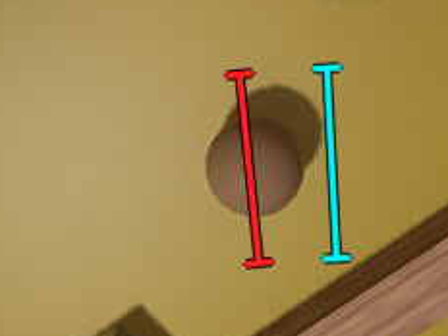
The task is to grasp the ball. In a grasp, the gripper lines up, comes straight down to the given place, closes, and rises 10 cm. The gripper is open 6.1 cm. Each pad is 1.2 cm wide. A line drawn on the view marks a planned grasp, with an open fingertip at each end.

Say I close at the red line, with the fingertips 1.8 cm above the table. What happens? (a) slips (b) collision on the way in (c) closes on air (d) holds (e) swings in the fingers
d
